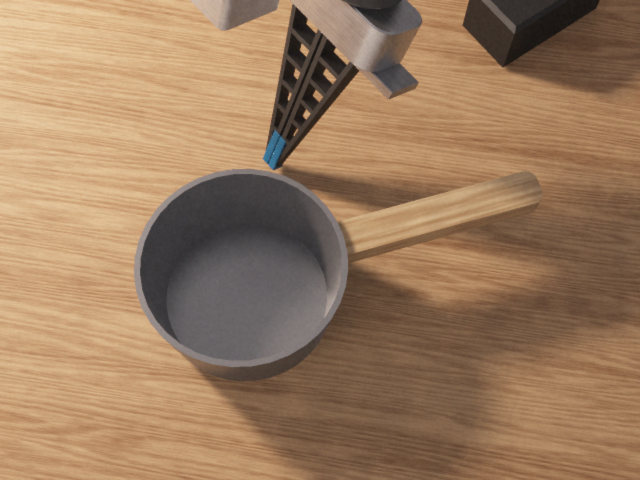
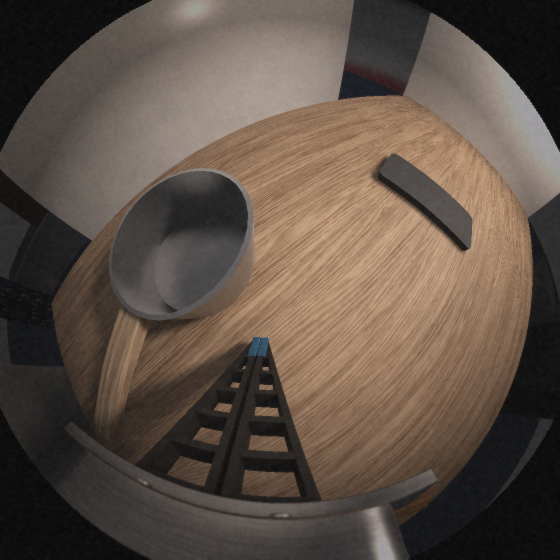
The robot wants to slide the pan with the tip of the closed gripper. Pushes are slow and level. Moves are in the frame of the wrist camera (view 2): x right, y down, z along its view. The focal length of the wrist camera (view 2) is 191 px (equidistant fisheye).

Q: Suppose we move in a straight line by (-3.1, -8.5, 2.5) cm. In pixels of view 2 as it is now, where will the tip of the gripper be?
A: (230, 239)

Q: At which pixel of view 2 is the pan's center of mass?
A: (183, 260)

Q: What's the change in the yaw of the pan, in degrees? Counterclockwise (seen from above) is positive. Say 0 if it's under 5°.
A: 30

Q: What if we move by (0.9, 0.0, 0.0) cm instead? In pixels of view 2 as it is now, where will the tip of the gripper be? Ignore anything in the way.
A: (272, 341)

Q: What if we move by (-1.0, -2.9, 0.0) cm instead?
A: (247, 304)

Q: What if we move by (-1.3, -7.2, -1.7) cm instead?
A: (239, 243)
